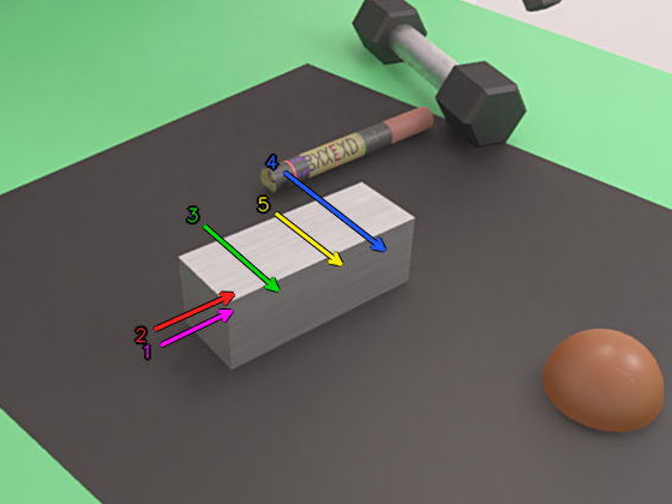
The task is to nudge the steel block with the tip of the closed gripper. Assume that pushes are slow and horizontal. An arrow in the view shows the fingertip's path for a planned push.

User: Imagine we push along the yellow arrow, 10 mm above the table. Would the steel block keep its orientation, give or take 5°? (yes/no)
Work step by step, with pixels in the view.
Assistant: The push goes from (276, 214) to (340, 263).
In the view, it goes mostly right.
The center of mass is at (301, 269). Projected to the push's height, it's at (301, 286).
The push's line passes above the center of mass.
Pushing right, above the center of mass, turns it clockwise.
Answer: no
